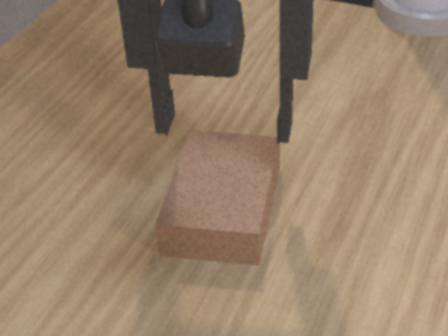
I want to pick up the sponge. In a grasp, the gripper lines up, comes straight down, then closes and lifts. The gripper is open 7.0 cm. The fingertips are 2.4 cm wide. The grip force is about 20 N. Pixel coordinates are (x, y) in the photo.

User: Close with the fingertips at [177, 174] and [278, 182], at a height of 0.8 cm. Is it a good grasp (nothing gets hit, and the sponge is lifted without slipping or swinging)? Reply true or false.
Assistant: true
